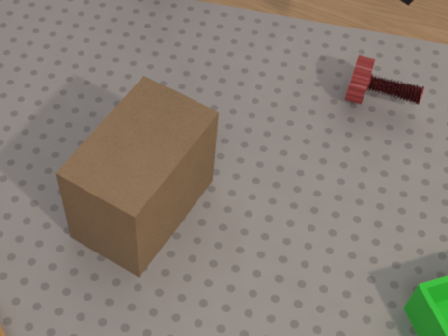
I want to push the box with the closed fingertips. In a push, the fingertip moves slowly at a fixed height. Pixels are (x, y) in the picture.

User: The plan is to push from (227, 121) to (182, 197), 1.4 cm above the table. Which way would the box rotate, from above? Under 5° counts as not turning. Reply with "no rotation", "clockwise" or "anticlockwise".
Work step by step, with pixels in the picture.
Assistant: In the picture, it goes mostly down.
The center of mass is at (141, 177). Projected to the push's height, it's at (142, 198).
The push's line passes right of the center of mass.
Pushing down, right of the center of mass, turns it clockwise.
Answer: clockwise
